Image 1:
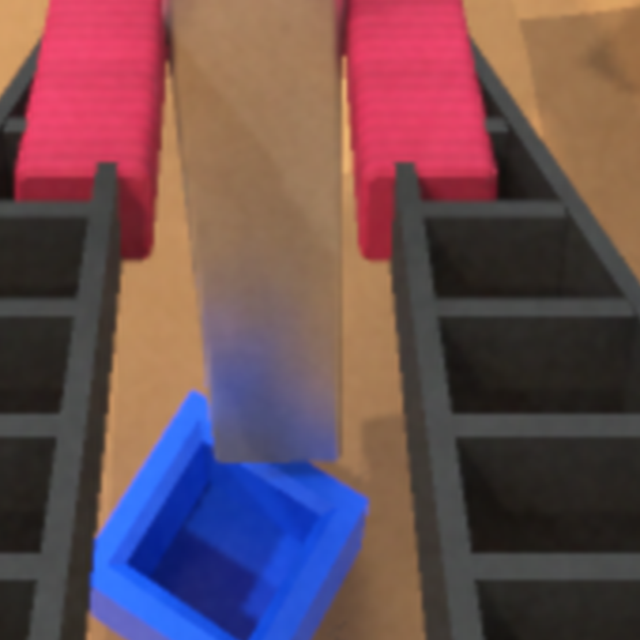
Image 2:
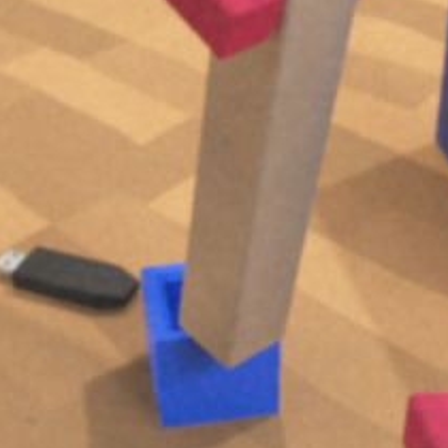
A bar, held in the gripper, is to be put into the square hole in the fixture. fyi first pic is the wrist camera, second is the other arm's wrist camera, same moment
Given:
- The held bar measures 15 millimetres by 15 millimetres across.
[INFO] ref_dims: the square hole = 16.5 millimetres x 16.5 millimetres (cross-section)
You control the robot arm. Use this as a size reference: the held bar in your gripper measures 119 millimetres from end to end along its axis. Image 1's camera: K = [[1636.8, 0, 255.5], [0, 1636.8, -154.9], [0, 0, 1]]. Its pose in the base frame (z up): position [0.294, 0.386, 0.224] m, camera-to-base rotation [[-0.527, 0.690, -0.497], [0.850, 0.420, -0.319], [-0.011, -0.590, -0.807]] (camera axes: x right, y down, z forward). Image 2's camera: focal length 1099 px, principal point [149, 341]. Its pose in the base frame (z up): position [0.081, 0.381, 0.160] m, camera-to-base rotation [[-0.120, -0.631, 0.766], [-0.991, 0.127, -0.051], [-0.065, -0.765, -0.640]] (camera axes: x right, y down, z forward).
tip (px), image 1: [277, 401]
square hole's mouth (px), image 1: [223, 536]
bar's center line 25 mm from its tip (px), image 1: [271, 290]
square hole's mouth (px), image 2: [207, 295]
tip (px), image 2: [231, 329]
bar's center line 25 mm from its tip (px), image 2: [247, 229]
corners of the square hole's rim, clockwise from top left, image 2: [162, 277], [240, 267], [255, 315], [173, 326]
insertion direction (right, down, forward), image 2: [0.07, 0.77, 0.64]
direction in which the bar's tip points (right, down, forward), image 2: [-0.06, 0.68, 0.73]
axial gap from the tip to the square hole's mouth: 3.5 mm
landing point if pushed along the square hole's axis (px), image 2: [231, 343]
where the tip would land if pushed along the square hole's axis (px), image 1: [277, 410]

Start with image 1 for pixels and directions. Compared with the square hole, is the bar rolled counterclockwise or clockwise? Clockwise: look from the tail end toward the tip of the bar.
counterclockwise

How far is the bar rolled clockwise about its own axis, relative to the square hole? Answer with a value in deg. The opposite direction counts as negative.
-32

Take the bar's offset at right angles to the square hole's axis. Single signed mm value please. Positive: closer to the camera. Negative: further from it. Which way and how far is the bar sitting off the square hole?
-14.0

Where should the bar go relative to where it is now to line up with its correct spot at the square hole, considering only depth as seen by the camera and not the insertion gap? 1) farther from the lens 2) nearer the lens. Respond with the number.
2

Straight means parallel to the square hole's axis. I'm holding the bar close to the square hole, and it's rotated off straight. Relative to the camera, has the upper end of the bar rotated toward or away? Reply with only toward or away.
away

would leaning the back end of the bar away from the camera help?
no

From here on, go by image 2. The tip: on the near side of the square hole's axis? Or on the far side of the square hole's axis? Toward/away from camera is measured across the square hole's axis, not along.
near side
